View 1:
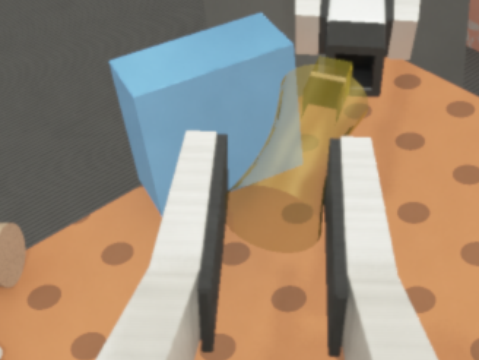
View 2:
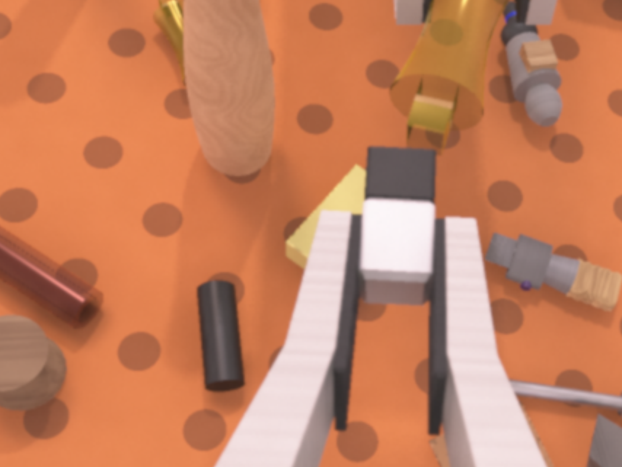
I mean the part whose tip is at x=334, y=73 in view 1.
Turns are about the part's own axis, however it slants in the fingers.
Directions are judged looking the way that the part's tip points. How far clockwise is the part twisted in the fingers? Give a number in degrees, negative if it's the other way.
0
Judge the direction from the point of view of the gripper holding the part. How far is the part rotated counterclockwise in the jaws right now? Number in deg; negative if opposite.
0
